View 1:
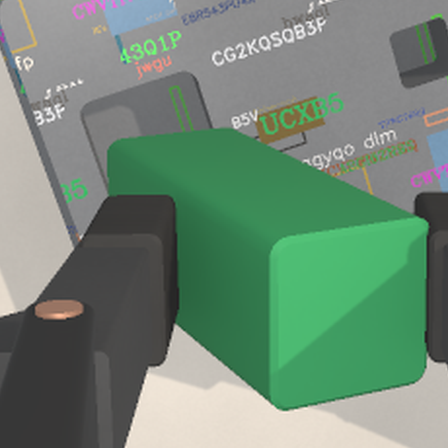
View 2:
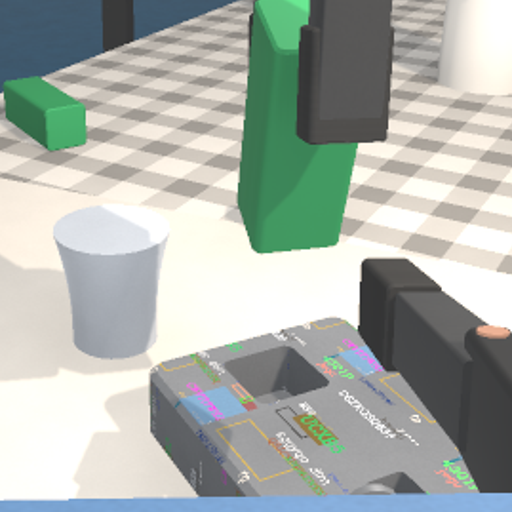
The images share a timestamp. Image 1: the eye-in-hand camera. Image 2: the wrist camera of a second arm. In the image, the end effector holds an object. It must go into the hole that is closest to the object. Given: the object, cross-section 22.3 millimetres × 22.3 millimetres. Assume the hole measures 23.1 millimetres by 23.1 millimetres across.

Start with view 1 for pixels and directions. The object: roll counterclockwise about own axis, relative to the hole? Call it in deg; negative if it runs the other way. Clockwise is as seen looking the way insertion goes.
-16
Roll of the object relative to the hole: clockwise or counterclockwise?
Clockwise
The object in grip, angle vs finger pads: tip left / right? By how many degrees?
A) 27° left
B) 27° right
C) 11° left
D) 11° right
A
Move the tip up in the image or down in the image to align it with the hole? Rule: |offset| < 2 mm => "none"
none
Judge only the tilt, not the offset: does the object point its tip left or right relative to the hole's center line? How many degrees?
Left, 17°
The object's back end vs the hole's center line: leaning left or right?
Right
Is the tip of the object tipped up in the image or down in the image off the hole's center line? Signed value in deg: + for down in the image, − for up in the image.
-2
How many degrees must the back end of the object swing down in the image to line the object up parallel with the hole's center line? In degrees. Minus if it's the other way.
-2
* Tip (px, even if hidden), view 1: (174, 200)
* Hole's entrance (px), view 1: (154, 143)
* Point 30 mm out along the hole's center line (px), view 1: (166, 178)
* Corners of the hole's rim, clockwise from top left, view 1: (76, 105), (193, 67), (230, 180), (116, 218)
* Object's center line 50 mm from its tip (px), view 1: (323, 295)
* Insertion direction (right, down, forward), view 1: [-0.18, -0.26, 0.95]
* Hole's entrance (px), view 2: (275, 373)
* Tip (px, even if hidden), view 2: (286, 222)
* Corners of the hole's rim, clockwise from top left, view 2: (220, 363), (288, 344), (333, 384), (261, 406)
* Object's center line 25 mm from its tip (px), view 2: (297, 144)
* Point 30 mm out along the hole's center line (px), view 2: (281, 280)
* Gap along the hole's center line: 47.0 mm
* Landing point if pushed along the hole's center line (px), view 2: (276, 373)
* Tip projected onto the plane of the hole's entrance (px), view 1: (154, 142)
